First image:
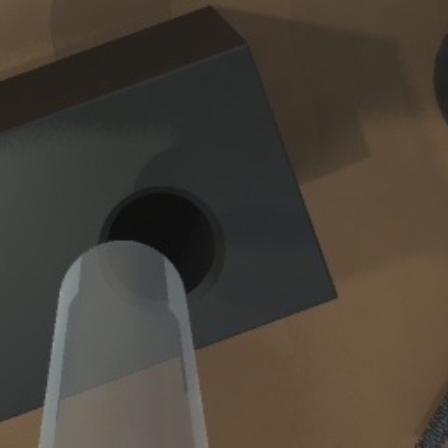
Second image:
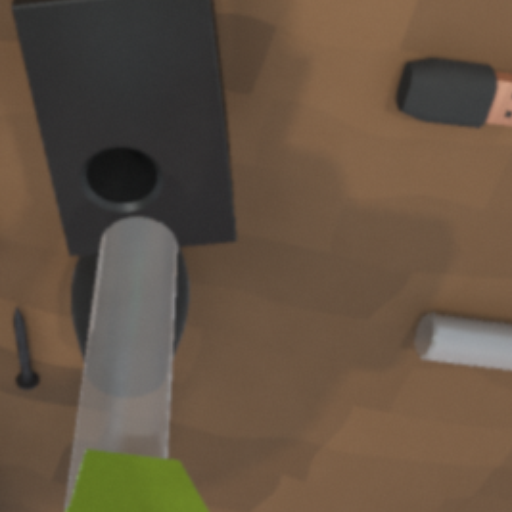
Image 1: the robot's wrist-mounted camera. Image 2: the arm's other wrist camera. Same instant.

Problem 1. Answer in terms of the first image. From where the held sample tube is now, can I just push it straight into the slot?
No. Move the held sample tube 5.1 mm right and 3.5 mm away from the camera. Then push it straight in.
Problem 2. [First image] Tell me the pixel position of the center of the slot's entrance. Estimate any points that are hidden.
[161, 249]
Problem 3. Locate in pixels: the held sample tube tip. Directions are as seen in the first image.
[122, 298]
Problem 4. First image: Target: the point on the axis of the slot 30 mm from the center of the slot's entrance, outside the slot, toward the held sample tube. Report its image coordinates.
[179, 353]
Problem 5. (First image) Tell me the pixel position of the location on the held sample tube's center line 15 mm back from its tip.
[122, 369]
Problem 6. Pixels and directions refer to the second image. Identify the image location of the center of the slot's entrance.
[121, 180]
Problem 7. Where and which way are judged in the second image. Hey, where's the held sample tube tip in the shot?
[139, 243]
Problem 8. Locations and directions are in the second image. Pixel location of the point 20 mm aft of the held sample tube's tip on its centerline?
[132, 324]
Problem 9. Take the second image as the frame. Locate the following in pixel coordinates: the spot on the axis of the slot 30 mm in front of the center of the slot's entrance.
[114, 288]
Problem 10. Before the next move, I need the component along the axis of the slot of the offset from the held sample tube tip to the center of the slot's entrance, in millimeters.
23.5
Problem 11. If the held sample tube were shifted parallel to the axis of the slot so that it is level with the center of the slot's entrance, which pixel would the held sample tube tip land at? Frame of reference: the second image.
[142, 160]
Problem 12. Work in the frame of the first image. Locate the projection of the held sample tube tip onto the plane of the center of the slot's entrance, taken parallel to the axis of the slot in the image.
[118, 226]
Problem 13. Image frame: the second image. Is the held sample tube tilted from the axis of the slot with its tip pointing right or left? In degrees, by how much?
2° right
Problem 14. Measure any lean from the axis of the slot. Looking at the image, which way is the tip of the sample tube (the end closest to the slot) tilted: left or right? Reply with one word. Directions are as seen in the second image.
right
